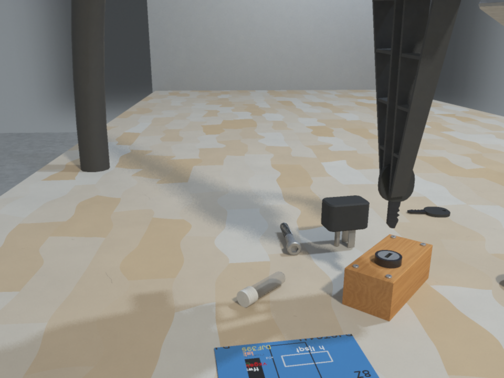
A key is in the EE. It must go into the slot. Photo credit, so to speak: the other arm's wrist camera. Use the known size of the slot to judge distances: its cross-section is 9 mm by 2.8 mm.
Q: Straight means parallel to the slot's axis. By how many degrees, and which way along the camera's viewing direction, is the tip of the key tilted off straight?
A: 11° toward the camera
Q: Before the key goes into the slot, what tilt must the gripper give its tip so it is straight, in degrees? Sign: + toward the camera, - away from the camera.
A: -11°
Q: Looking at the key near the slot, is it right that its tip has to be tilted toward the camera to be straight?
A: No
